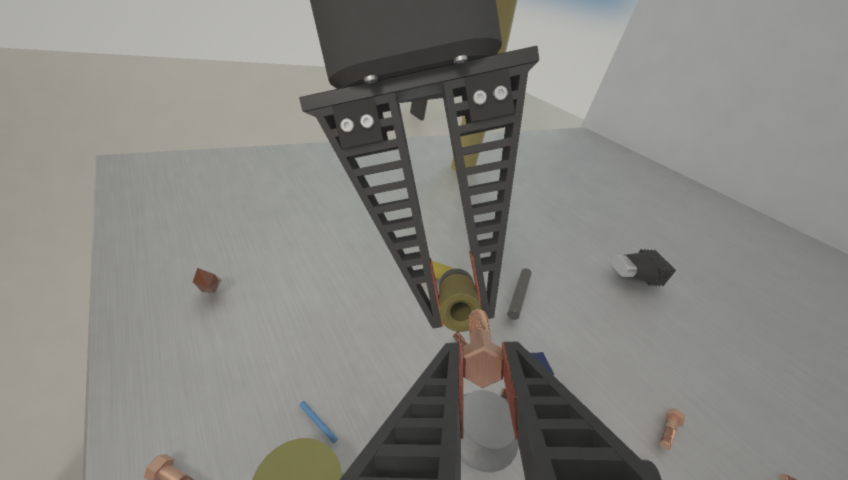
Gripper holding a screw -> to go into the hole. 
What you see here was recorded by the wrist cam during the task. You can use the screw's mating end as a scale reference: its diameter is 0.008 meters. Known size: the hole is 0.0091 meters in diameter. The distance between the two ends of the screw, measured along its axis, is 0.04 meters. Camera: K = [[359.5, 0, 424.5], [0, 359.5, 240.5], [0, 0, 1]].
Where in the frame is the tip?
(478, 317)
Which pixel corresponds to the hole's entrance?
(460, 313)
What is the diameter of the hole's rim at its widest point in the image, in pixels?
21
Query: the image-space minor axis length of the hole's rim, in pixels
19
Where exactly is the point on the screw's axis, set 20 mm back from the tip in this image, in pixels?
(480, 339)
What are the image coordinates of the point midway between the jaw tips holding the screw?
(482, 358)
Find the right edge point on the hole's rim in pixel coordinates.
(471, 311)
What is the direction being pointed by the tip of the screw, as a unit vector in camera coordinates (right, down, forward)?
[0.11, -0.19, 0.98]
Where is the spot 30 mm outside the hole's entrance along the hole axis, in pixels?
(467, 353)
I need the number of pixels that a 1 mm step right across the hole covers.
2.4
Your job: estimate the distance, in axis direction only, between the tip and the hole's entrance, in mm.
1.6
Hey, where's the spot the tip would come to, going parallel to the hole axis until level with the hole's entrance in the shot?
(477, 315)
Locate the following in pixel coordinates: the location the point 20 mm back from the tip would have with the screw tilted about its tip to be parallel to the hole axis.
(484, 343)
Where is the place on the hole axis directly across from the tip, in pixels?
(461, 315)
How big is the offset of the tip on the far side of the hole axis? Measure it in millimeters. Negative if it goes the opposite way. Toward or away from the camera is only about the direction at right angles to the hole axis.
2.5
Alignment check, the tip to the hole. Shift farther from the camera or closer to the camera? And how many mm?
2.5 mm closer
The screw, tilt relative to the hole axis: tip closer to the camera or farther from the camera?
farther
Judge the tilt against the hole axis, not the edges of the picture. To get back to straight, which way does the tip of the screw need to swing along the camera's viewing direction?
Toward the camera
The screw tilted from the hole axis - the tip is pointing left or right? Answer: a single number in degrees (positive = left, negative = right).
-4
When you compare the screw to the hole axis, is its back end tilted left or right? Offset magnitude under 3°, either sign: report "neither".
left
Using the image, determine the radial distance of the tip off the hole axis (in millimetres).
7.2
